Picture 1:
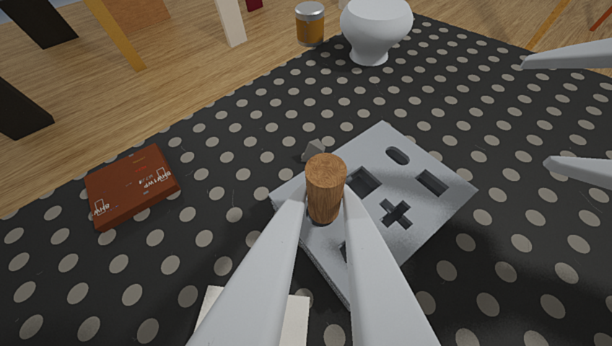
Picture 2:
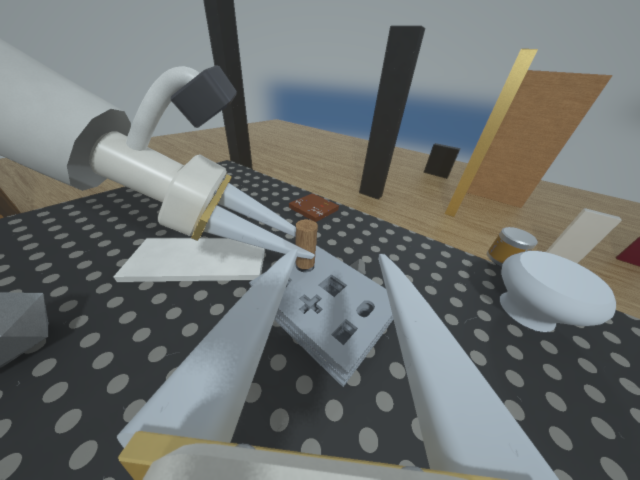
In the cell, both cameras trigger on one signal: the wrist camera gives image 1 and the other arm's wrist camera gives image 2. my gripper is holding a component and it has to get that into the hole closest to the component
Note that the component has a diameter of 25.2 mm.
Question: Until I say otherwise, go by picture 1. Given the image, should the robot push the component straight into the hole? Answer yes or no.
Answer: No. Move the component 2 mm left. Then push it straight in.
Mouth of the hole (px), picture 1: [320, 212]
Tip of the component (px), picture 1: [323, 208]
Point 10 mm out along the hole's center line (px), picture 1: [321, 207]
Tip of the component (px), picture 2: [305, 262]
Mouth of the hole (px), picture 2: [305, 265]
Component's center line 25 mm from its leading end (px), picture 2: [305, 247]
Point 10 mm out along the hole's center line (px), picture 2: [305, 260]
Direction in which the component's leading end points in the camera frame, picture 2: [-0.07, 0.79, 0.60]
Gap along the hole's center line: 8 mm
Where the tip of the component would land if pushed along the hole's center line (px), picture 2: [305, 266]
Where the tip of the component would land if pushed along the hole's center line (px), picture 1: [323, 212]
